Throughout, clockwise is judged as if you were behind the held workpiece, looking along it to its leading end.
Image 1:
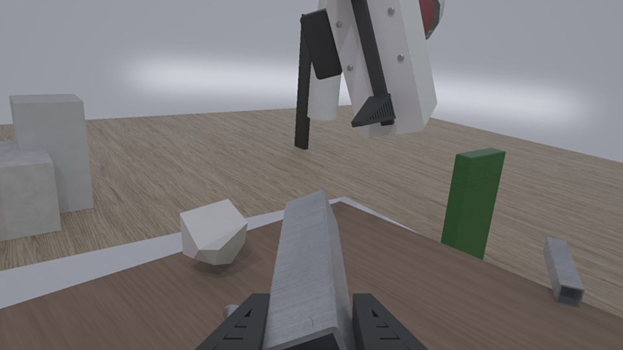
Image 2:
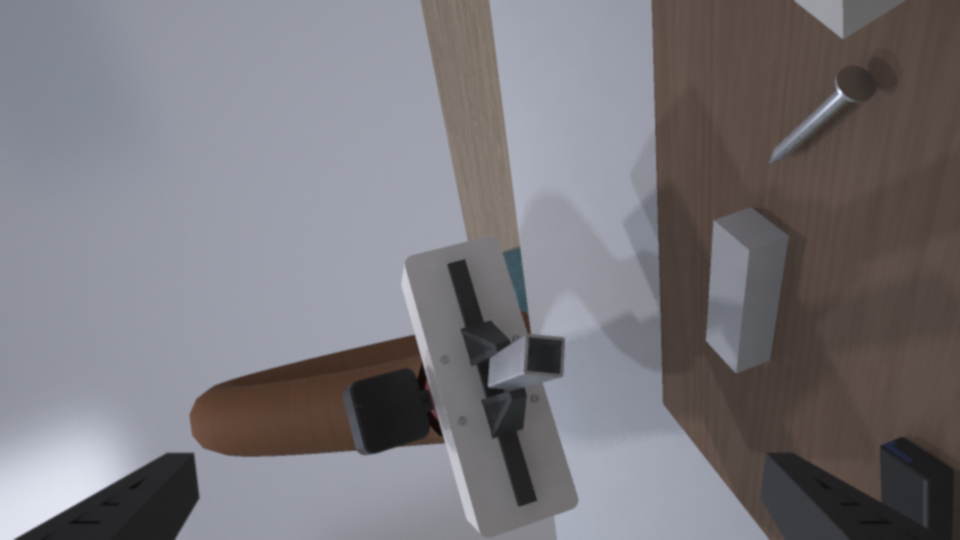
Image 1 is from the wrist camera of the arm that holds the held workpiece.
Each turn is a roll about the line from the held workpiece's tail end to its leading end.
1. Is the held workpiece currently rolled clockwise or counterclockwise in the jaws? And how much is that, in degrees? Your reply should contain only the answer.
Counterclockwise, 21°
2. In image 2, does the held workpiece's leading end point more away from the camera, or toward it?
Toward
